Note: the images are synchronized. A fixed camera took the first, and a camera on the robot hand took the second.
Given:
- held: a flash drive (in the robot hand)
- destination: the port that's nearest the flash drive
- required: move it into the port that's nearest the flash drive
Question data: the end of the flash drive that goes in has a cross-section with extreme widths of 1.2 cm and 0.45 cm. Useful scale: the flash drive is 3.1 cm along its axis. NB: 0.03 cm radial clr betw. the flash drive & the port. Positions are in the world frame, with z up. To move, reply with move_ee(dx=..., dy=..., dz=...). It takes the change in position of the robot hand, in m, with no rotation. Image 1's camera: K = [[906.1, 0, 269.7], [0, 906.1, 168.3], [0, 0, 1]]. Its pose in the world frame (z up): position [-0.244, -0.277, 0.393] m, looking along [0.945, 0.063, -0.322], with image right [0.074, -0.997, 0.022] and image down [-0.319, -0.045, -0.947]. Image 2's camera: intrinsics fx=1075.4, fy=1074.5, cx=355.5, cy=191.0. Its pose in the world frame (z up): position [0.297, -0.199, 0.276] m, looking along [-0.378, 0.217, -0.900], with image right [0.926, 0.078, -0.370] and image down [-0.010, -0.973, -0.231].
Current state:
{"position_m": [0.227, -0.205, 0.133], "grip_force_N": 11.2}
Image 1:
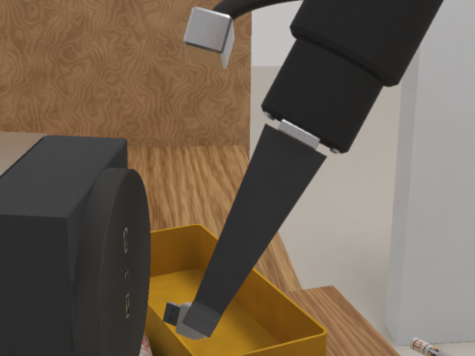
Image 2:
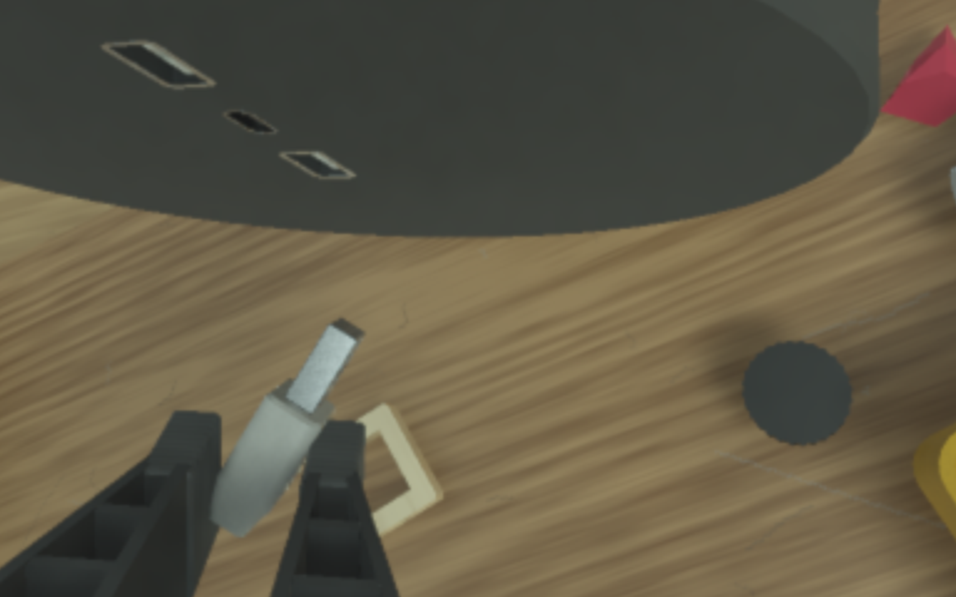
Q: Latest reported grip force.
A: 11.2 N
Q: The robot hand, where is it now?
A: [0.227, -0.205, 0.133]
